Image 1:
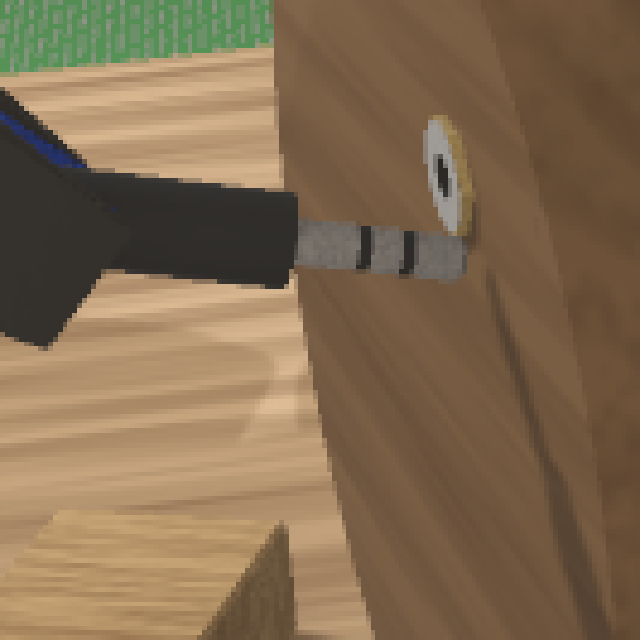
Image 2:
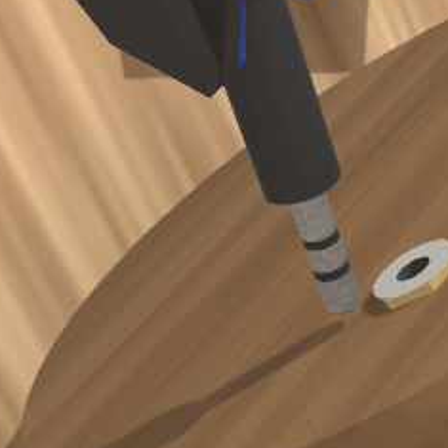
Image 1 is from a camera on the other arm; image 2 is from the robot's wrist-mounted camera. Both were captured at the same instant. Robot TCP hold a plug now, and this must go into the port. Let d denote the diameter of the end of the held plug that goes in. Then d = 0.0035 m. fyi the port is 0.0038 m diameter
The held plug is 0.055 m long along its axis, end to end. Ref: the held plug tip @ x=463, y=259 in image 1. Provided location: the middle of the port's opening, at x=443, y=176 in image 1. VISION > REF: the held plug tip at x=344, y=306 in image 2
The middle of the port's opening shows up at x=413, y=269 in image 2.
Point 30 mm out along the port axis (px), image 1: x=69, y=246
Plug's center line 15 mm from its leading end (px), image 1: x=275, y=239
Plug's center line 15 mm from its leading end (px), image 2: x=299, y=173
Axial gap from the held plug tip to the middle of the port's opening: 0 mm
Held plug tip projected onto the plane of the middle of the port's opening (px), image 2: x=347, y=310
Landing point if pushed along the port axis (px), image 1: x=469, y=258
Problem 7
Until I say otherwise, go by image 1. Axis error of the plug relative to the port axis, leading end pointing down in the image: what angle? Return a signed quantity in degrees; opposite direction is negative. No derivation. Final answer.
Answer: 16
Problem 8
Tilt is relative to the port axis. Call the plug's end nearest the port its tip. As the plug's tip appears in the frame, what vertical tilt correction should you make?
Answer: Tip tilted up
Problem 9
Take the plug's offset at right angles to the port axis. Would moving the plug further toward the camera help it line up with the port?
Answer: No
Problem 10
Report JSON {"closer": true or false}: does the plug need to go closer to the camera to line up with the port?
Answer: {"closer": false}
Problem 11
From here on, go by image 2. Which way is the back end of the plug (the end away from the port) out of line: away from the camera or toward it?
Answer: Toward it
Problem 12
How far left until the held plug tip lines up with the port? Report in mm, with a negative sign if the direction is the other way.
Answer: -8
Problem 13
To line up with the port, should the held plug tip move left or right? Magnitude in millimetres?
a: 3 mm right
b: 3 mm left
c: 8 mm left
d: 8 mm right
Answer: d
